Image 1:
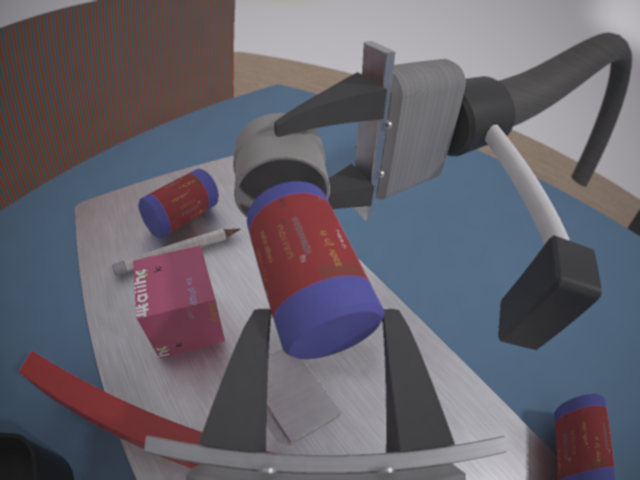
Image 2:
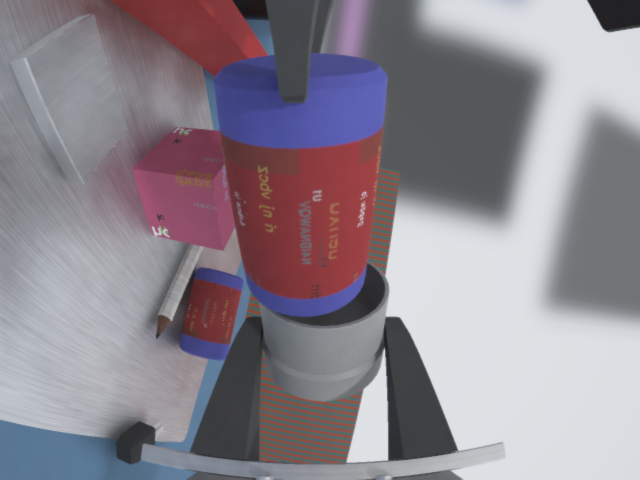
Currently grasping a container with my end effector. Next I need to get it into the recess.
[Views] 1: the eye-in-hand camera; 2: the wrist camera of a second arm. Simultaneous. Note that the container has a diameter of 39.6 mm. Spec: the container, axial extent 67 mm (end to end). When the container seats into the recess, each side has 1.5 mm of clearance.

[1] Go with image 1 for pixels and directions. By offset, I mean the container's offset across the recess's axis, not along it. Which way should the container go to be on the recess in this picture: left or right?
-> left

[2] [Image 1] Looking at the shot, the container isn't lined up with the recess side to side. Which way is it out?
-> Right

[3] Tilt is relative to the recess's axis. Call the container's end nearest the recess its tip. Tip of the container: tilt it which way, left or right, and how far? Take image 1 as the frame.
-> 11° to the right

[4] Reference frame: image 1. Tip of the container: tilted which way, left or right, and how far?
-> 11° to the left

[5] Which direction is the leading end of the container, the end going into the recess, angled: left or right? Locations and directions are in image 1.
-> left

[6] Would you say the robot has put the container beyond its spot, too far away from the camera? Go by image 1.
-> Yes

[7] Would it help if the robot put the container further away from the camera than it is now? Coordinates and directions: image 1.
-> No
